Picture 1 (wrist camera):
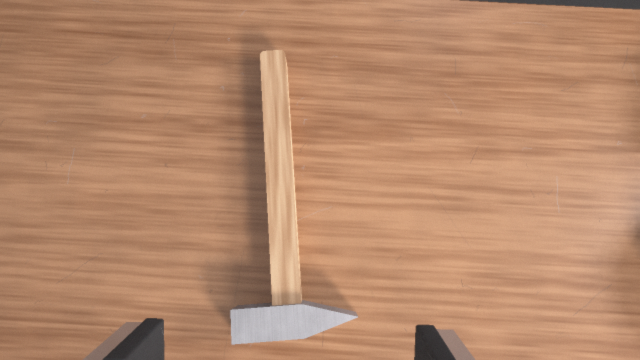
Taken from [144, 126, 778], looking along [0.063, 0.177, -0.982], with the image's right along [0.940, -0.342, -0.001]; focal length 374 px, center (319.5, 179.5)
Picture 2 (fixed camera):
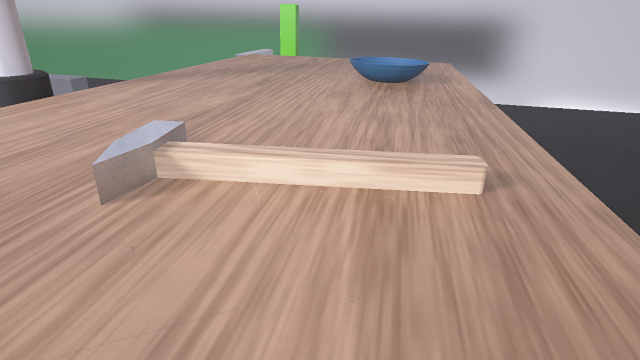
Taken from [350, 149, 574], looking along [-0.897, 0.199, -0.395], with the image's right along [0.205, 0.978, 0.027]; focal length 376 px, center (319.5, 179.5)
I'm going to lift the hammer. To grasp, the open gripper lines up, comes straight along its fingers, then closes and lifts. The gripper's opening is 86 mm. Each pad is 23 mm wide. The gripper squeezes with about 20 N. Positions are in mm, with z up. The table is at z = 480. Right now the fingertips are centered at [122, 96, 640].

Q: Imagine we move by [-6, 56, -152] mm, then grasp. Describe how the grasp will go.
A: It's held firmly, and lifts cleanly.

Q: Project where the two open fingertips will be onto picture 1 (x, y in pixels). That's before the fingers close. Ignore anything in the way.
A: [217, 230] and [329, 233]

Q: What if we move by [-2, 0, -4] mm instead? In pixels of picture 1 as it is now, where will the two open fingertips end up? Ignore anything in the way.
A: [164, 353] and [406, 359]
